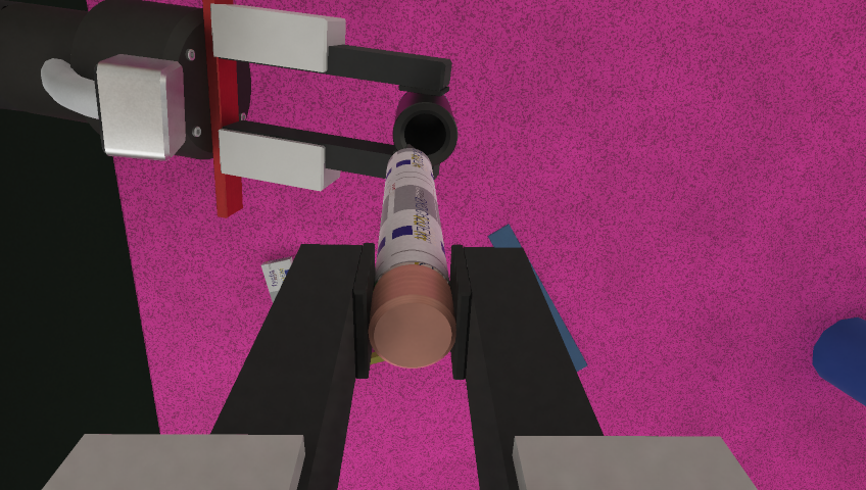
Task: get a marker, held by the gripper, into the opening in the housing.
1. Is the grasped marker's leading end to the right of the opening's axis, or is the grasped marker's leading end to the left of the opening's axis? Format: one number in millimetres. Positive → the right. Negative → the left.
-6.5

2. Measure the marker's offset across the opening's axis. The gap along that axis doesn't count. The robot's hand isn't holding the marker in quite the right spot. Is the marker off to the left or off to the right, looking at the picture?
It's off to the left.

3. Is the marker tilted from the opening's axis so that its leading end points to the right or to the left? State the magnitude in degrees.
Left, 1°

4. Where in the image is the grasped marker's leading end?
x=409, y=145

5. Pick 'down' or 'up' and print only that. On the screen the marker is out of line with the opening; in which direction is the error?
down

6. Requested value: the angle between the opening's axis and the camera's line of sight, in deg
13°

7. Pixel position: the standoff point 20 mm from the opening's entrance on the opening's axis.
x=426, y=148

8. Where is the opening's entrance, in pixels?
x=425, y=135

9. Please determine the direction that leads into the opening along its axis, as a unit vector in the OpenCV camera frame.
[-0.03, -0.42, 0.91]

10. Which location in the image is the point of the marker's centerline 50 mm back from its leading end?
x=409, y=187

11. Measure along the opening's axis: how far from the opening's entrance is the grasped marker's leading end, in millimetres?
Can't tell exactly from nearly end-on: roughly 6 to 29 mm. A side view would settle it.

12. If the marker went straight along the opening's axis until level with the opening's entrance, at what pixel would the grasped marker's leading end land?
x=409, y=139

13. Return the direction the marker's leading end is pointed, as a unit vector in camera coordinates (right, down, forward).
[-0.05, -0.42, 0.90]

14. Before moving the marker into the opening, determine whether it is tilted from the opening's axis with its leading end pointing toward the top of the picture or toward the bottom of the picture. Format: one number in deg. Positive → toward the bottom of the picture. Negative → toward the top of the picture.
0

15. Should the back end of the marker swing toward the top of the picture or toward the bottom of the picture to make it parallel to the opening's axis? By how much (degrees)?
0°

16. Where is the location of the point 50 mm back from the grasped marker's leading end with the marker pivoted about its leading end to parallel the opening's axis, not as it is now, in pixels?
x=406, y=187

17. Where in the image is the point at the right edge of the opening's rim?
x=446, y=135

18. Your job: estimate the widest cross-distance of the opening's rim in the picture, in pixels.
42 px

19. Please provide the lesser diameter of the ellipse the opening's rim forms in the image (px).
42 px
